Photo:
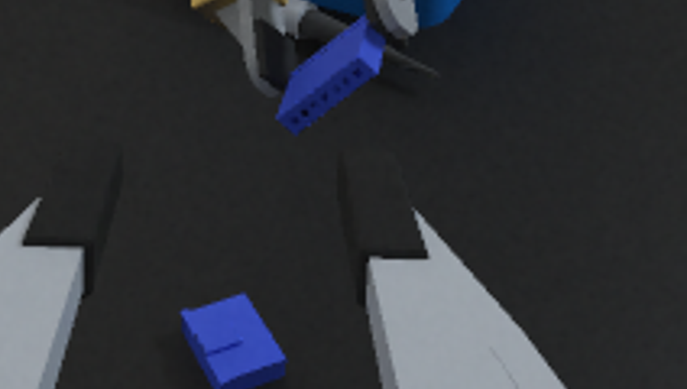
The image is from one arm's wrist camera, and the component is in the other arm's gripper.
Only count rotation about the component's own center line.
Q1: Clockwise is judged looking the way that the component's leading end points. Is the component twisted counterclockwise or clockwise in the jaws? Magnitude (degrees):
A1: 12.5 degrees clockwise
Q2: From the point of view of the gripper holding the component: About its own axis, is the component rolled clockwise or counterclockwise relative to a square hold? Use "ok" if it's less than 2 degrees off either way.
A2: clockwise
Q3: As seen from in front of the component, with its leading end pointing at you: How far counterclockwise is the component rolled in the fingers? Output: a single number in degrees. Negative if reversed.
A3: 12.5
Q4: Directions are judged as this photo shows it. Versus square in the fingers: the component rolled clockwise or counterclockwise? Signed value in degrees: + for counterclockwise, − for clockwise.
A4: 12.5
